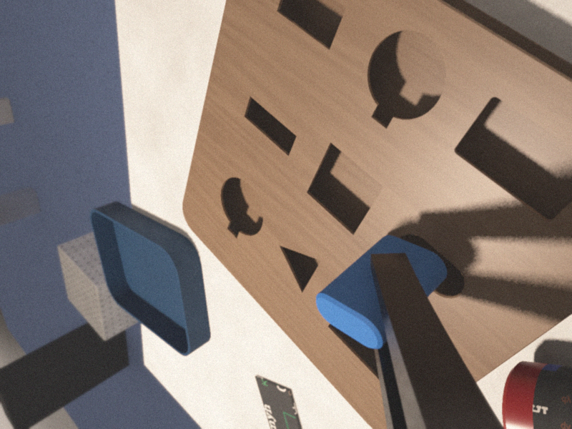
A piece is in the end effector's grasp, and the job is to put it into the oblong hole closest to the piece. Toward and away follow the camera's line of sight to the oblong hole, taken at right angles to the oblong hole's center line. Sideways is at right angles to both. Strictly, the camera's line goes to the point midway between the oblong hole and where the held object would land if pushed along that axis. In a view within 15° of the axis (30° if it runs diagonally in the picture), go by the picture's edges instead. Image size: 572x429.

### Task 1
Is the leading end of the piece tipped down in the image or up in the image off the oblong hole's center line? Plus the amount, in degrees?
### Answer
up, 2°
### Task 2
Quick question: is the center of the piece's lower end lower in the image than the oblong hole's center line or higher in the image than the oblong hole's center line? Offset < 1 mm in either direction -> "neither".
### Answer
higher
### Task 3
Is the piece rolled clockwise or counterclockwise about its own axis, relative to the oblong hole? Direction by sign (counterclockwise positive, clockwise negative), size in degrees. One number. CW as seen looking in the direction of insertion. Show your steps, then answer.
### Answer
Across its leading end, its midline runs from [384, 244] to [445, 270]
Matched to the oblong hole, that would run from [387, 233] to [441, 280]
So it's rolled about 27° counterclockwise
Answer: 27
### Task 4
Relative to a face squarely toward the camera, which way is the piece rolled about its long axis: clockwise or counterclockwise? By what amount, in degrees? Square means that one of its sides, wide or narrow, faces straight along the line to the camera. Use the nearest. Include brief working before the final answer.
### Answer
Across its leading end, its midline runs from [384, 244] to [445, 270]
Square to the camera, that would run from [388, 231] to [439, 281]
So it's rolled about 33° counterclockwise
Answer: counterclockwise, 33°
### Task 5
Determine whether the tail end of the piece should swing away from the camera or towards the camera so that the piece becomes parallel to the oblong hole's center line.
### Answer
towards
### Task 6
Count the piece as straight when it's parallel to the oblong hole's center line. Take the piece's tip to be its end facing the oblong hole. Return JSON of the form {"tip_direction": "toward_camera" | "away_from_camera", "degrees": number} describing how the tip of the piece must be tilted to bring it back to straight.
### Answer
{"tip_direction": "away_from_camera", "degrees": 13}
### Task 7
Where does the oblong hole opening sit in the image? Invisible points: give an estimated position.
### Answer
[428, 265]
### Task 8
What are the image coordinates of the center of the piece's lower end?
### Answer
[413, 256]
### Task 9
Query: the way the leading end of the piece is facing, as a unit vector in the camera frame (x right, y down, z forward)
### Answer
[0.71, -0.50, 0.49]
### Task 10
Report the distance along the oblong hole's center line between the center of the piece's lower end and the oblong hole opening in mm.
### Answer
2.3 mm
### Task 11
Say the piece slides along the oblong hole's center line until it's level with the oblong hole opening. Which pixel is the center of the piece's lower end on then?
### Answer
[416, 254]
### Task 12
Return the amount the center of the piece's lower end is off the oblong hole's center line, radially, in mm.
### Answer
6.6 mm
